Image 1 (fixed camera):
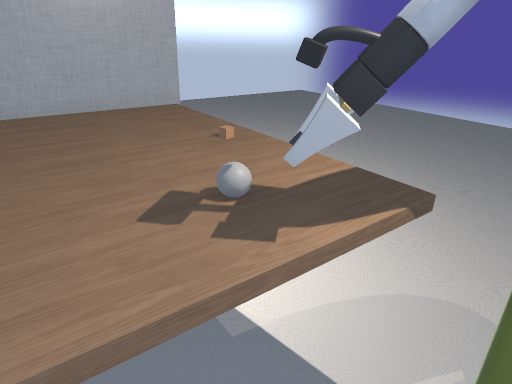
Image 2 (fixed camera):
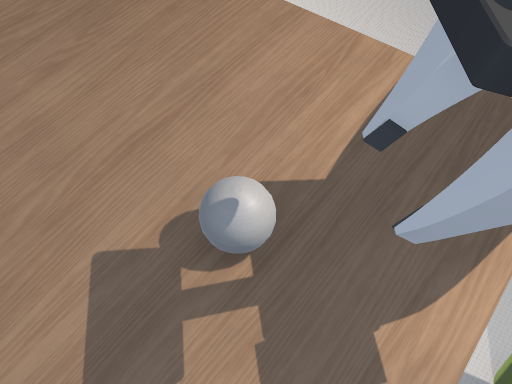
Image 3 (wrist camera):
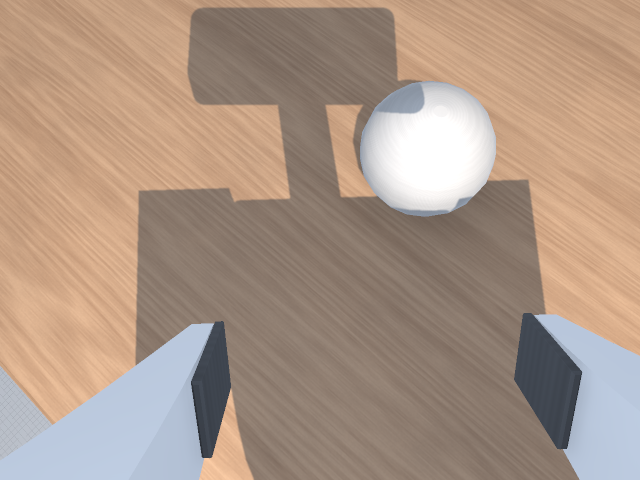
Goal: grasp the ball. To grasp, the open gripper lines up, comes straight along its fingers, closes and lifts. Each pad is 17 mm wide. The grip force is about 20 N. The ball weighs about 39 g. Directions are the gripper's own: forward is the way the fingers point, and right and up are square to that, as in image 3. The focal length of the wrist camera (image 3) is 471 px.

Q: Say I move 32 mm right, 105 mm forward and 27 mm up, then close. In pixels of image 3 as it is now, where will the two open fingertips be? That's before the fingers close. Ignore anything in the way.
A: [347, 146] and [501, 141]

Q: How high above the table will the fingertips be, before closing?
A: 16 mm

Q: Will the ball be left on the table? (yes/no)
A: no
